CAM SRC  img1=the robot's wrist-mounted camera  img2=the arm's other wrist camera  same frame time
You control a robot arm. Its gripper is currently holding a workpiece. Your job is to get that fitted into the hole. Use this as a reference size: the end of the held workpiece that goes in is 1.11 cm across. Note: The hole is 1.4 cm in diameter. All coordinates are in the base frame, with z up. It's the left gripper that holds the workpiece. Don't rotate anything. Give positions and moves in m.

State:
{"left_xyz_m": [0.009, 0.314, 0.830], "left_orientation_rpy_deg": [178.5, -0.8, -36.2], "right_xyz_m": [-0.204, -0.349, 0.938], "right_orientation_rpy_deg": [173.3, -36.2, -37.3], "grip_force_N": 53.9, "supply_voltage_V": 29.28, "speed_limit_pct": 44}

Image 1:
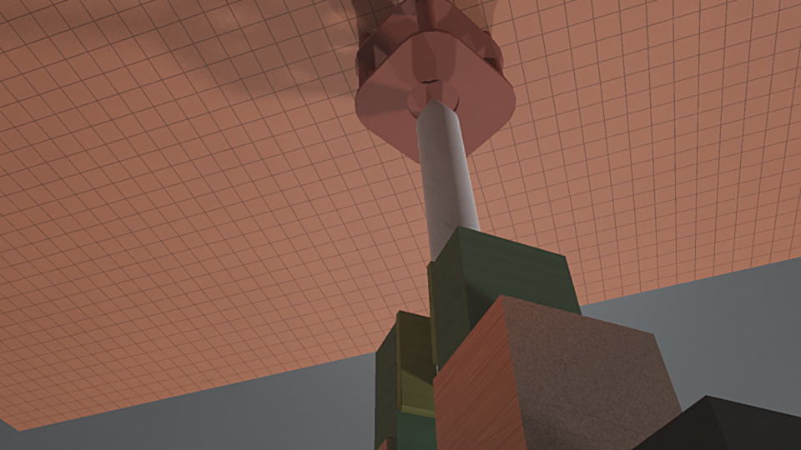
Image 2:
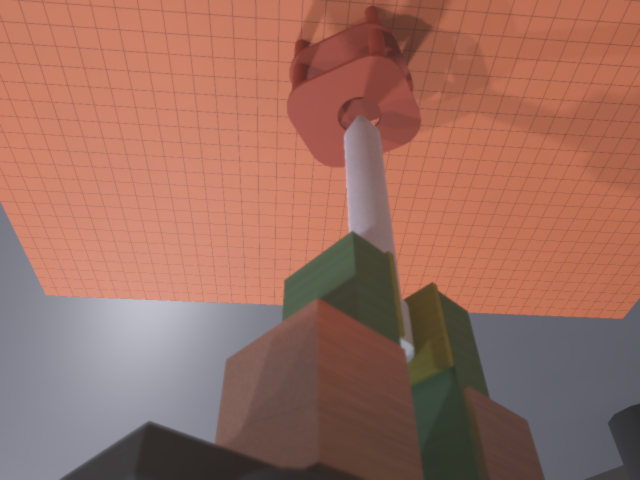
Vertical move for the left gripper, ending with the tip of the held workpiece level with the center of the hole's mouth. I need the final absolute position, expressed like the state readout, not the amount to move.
[0.009, 0.314, 0.829]

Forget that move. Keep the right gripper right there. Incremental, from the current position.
[0.000, 0.000, 0.000]
